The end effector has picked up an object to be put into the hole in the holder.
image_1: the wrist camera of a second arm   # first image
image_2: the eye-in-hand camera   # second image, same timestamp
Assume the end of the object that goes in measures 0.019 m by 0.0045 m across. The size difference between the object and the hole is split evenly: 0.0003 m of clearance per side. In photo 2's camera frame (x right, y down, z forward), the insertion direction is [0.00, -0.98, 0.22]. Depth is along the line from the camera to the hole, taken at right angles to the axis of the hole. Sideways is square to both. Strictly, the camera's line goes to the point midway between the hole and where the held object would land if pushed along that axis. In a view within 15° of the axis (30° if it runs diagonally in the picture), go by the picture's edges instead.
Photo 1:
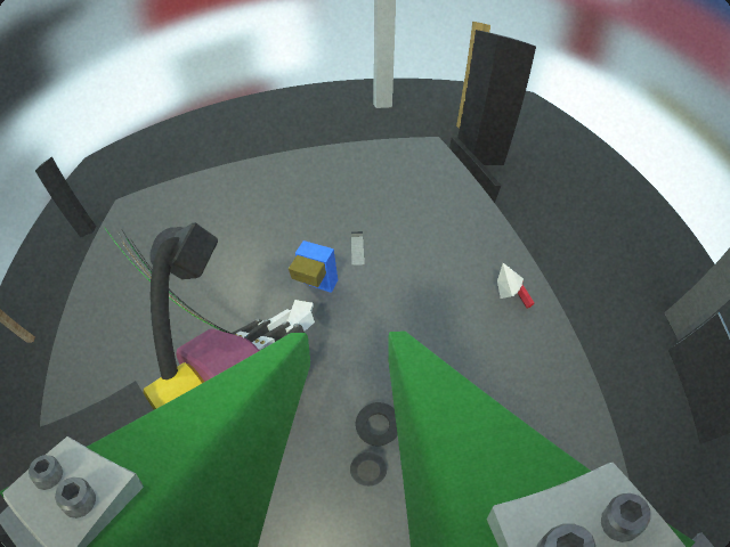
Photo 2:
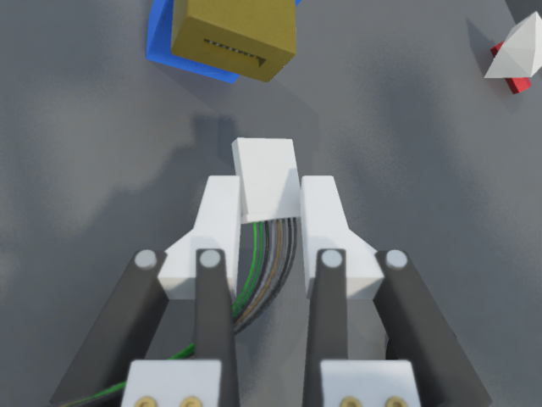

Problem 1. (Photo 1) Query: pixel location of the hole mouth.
(303, 278)
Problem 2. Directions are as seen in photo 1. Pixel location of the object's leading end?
(304, 302)
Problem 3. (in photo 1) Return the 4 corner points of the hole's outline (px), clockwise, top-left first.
(294, 274), (311, 279), (311, 282), (295, 277)
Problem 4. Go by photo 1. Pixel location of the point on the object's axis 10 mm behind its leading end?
(301, 310)
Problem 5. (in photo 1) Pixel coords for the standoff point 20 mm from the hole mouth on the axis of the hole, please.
(293, 293)
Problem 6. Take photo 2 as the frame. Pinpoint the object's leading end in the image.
(262, 140)
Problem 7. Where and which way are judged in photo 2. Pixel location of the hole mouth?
(233, 54)
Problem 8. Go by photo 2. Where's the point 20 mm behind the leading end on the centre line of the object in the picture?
(272, 203)
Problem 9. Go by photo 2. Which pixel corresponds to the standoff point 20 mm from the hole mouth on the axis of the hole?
(231, 116)
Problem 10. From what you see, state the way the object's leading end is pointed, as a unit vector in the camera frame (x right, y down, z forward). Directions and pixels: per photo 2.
[-0.15, -0.98, 0.13]
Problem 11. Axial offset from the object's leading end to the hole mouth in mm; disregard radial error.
23 mm
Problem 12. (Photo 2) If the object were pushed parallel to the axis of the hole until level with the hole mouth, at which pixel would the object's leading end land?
(262, 74)
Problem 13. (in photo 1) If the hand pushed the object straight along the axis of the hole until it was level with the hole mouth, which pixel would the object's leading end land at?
(314, 284)
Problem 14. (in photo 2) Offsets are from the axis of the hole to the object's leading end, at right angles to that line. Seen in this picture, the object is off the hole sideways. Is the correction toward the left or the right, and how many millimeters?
Toward the left, 9 mm
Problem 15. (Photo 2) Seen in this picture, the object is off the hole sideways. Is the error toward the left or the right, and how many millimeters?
Toward the right, 9 mm
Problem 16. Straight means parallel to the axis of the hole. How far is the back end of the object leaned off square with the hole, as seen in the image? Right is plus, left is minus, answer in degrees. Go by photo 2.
9°
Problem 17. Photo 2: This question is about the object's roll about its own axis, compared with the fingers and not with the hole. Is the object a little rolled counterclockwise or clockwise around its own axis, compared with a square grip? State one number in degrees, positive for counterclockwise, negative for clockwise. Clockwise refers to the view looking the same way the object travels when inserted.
-29
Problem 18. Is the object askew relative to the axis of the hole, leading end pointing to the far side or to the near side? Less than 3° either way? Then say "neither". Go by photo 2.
near side
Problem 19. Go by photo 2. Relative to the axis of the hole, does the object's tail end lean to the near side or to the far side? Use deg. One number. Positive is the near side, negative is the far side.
-5
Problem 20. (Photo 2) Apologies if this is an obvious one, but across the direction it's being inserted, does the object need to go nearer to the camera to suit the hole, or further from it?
nearer
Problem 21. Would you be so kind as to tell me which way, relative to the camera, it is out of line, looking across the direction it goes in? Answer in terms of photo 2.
Away from the camera
